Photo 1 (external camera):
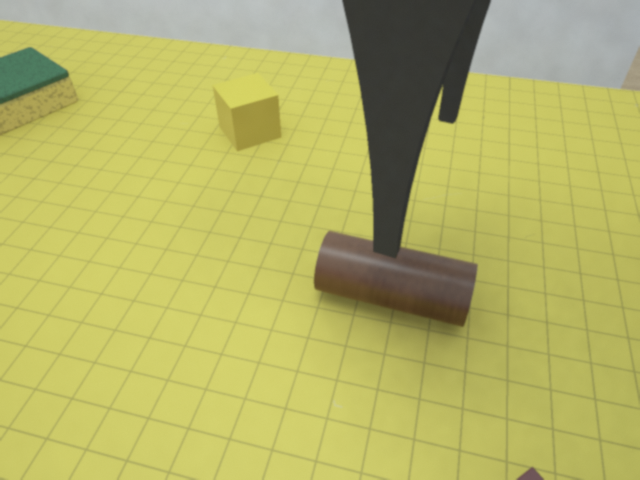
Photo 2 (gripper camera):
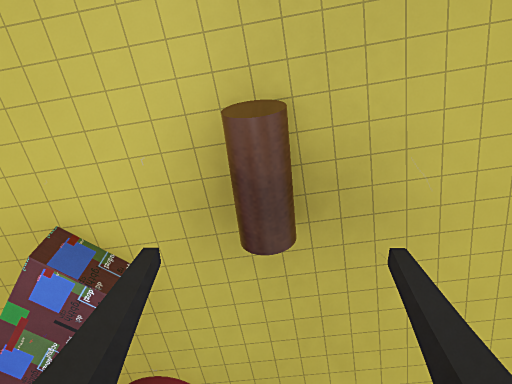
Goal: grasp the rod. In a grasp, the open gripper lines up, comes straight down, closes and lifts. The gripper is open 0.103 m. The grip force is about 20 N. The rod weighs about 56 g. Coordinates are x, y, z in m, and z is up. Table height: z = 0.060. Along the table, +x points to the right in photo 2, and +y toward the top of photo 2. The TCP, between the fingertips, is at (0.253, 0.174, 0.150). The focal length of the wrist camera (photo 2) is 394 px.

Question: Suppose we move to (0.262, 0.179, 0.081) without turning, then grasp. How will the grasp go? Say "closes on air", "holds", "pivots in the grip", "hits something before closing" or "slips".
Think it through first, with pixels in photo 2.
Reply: Open fingertips: (201, 180) and (373, 180)
Their height above the table: 0.021 m
Way in: clear.
The fingers overlap it by 0.016 m from their tips.
Width at the pads: 0.036 m
Once gripped, the pads press on it about 5° from head-on.
Weight: about 56 g
Center of mass: (261, 178), 0.000 m horizontally from the middle of where it's gripped
The pads can hold that.
Answer: holds

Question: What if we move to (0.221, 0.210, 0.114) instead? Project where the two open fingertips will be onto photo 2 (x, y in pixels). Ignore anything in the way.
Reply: (105, 151) and (312, 150)

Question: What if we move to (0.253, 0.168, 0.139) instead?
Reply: (167, 252) and (380, 252)
